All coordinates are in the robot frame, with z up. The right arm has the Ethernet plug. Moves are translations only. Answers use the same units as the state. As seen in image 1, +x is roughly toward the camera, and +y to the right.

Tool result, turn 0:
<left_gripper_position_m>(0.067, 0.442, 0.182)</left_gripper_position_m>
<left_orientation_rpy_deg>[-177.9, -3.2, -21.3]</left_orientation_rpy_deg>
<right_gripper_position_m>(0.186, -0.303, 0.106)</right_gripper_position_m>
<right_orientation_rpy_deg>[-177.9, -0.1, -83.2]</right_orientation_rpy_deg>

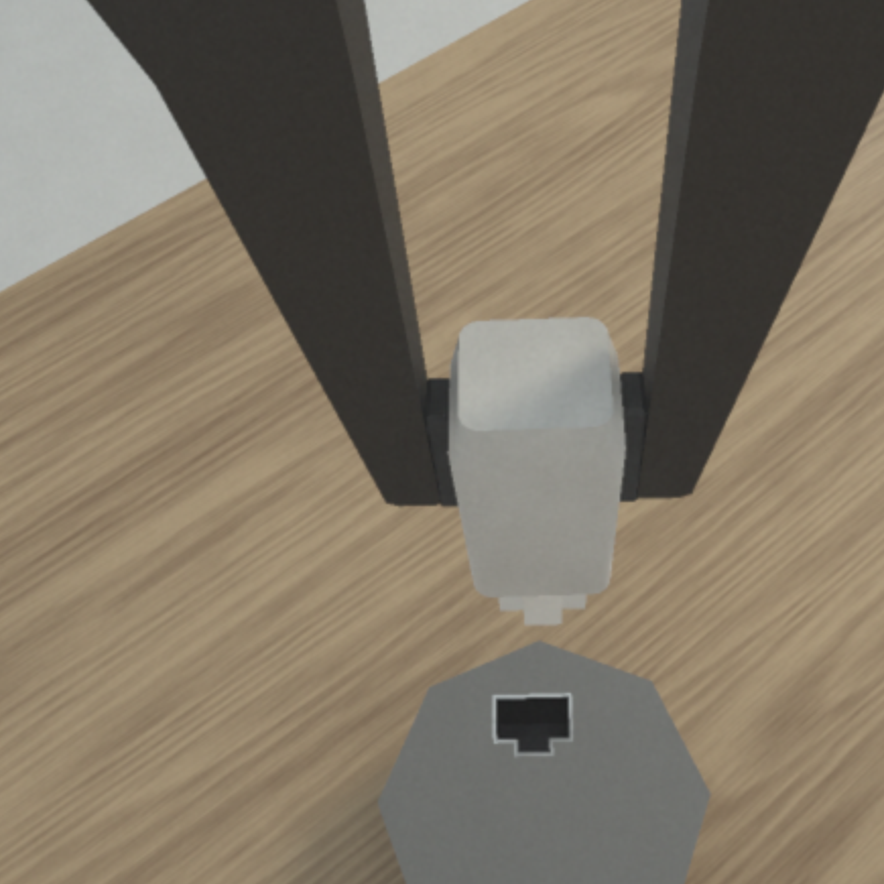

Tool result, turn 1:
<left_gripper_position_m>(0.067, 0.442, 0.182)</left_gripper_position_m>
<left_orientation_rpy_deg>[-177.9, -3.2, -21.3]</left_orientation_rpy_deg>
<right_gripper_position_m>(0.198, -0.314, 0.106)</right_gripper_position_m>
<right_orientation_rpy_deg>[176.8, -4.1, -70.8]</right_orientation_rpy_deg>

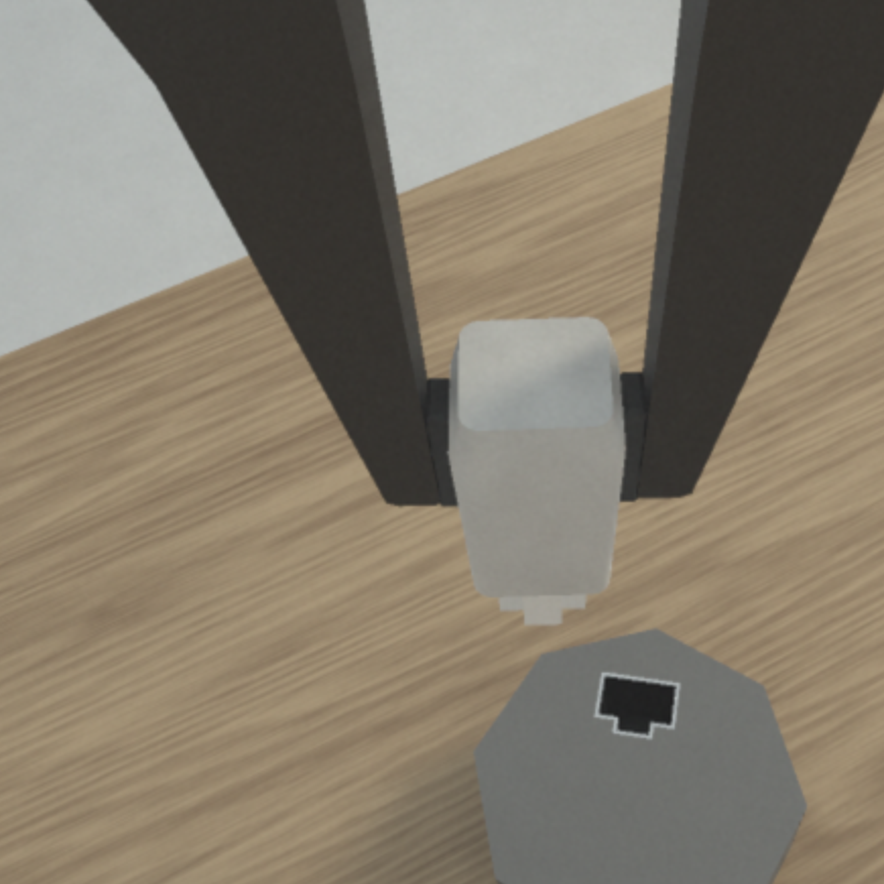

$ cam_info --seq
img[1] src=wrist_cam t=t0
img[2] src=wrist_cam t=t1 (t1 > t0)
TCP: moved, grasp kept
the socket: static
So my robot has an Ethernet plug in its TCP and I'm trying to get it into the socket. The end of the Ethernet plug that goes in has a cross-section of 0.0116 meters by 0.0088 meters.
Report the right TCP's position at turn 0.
(0.186, -0.303, 0.106)
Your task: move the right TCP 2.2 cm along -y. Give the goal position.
(0.198, -0.336, 0.106)
